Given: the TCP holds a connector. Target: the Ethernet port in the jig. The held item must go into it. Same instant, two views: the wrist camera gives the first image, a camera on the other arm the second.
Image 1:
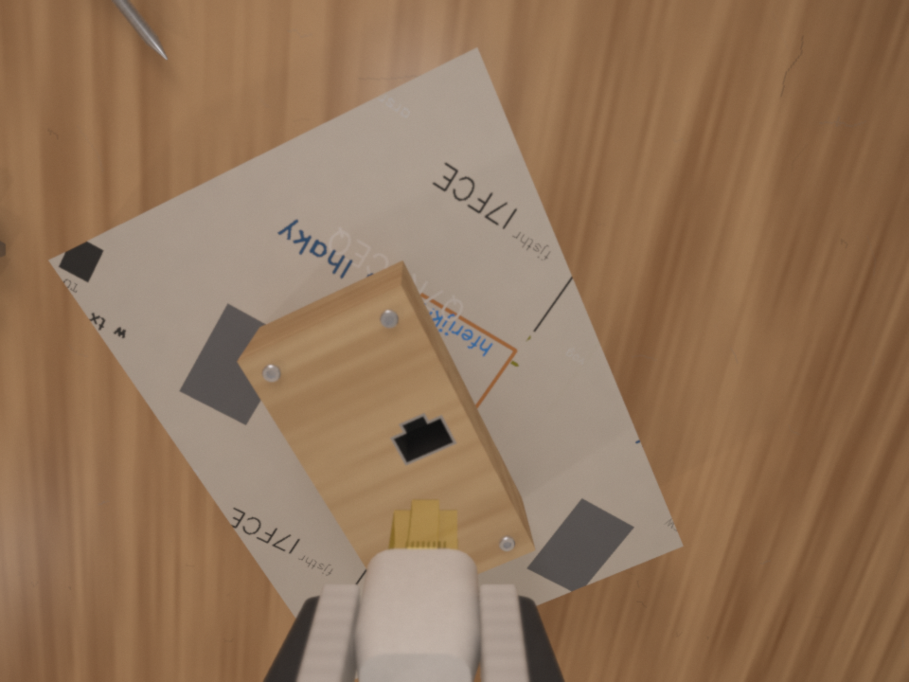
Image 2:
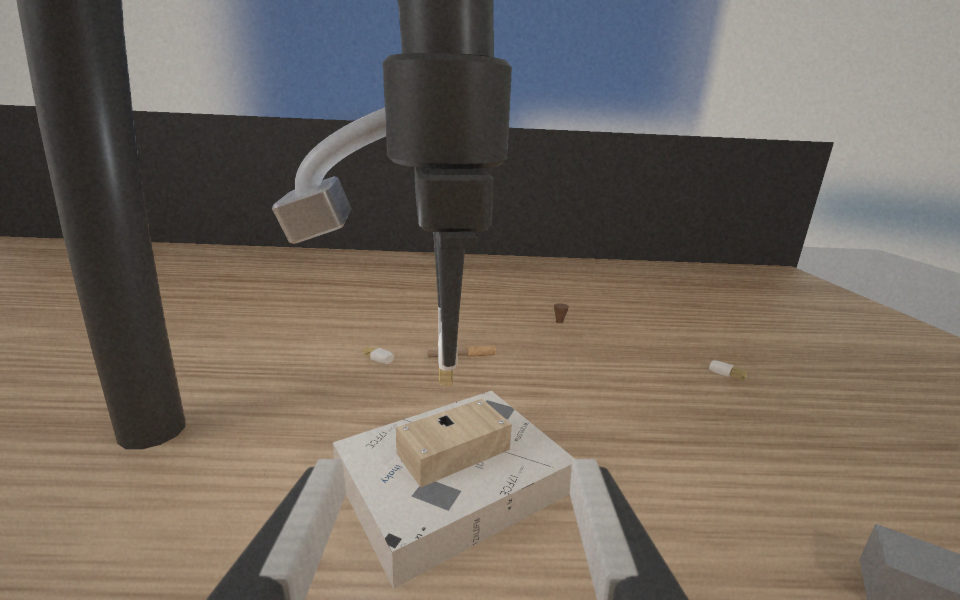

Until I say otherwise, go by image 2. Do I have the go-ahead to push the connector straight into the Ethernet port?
Not yet. Tilt the connector's back end 3 degrees away from the camera, pivoting on its leading end. Roll it 25 degrees counterclockwise, as seen from its back end. Then guide it straight in.
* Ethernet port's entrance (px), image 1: (423, 440)
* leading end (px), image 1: (425, 524)
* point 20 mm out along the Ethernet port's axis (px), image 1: (424, 487)
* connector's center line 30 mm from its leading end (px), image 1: (417, 644)
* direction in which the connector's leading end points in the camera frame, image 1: [0.00, -0.32, 0.95]
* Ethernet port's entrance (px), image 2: (446, 420)
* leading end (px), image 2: (447, 382)
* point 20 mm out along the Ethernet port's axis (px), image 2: (446, 397)
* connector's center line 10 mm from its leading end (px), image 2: (447, 370)
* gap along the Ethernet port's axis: 33 mm
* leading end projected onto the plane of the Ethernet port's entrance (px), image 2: (446, 420)
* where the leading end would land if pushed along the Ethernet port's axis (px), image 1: (424, 440)
